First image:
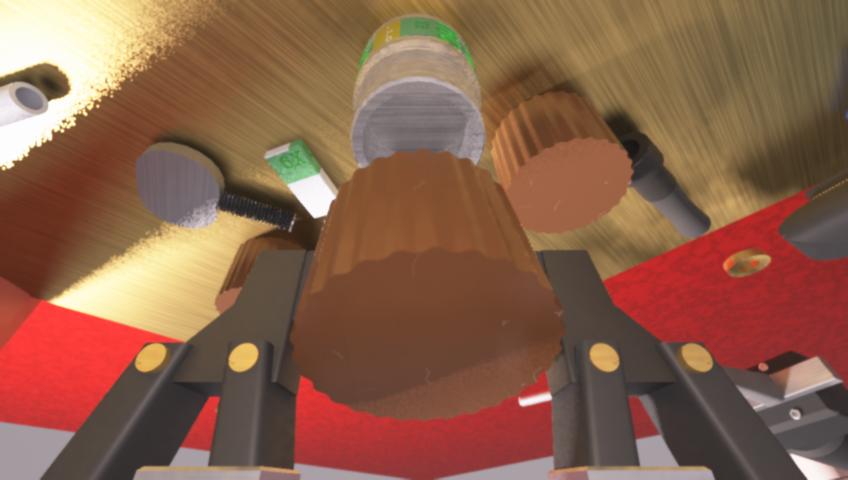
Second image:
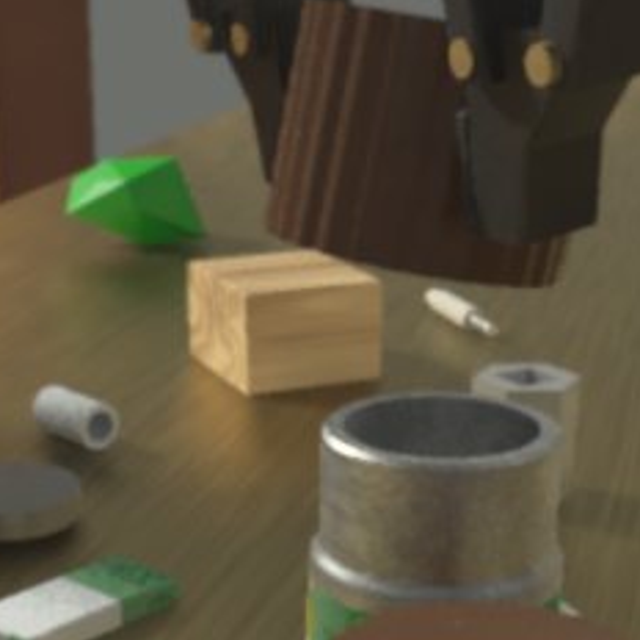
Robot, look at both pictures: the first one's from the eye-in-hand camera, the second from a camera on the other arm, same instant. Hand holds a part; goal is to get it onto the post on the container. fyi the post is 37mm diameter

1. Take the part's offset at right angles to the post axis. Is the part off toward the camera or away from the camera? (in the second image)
toward the camera
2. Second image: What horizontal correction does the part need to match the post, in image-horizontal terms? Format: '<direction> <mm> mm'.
right 6 mm
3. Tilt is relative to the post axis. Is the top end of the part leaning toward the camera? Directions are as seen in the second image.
No
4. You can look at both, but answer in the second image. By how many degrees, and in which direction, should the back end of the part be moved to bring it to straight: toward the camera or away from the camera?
5°, toward the camera
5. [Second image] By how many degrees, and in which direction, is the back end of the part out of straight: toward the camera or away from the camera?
5°, away from the camera
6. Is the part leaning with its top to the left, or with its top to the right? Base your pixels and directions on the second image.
Top to the right
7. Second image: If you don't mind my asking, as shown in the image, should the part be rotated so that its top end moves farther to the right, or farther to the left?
Its top end should move 10° farther to the left.
